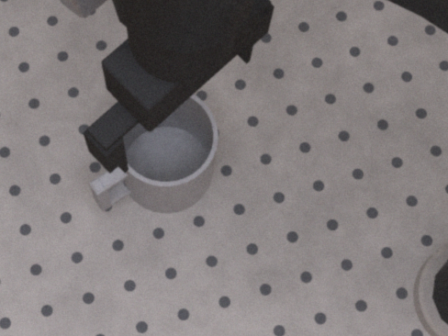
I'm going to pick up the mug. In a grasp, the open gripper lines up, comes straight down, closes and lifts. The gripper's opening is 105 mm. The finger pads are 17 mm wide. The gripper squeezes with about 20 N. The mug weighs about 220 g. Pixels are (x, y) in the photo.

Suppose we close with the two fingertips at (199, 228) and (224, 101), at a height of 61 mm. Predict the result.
It slips out as the fingers close.
